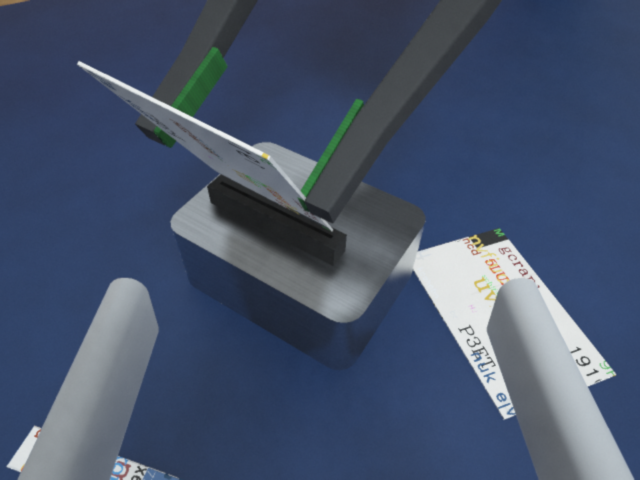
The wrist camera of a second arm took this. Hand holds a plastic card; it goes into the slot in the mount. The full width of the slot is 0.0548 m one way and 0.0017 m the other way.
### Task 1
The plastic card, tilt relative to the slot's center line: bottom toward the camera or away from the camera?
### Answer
Away

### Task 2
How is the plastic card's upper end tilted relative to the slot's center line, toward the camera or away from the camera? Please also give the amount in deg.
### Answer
Toward, 29.6°

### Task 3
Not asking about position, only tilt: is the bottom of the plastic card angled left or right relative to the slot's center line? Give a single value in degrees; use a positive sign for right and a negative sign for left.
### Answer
14.5

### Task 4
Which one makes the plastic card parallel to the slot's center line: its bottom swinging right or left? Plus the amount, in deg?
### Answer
Left, 14.5°

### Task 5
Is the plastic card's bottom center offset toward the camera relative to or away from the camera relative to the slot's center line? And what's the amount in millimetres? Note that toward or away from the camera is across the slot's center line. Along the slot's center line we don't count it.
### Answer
Toward, 0.2 mm
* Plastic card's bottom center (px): [272, 199]
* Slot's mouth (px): [273, 208]
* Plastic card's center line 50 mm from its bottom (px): [226, 158]
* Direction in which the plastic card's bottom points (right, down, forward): [0.19, 0.16, 0.97]
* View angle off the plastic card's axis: 21.0°
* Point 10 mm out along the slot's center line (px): [272, 190]
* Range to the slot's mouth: 19.9 cm
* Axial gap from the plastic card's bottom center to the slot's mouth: 5.3 mm
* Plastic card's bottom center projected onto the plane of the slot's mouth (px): [273, 209]
